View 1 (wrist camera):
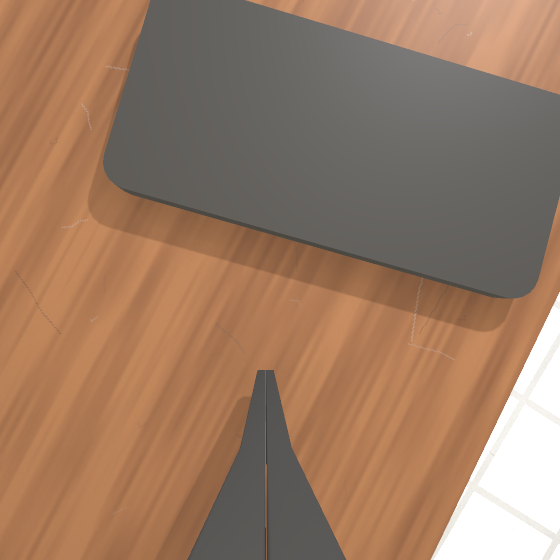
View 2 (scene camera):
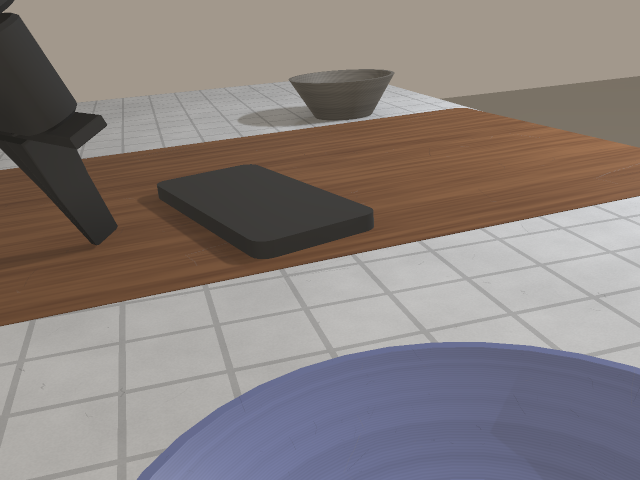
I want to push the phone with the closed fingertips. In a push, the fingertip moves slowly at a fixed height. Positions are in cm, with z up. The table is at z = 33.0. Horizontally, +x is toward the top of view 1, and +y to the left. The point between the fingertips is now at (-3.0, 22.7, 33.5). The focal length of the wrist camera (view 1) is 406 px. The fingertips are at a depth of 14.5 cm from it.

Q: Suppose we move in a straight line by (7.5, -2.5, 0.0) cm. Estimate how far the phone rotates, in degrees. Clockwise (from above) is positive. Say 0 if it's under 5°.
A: 0

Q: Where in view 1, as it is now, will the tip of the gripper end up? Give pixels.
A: (334, 179)

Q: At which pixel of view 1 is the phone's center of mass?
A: (343, 145)

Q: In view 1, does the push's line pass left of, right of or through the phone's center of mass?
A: Through it
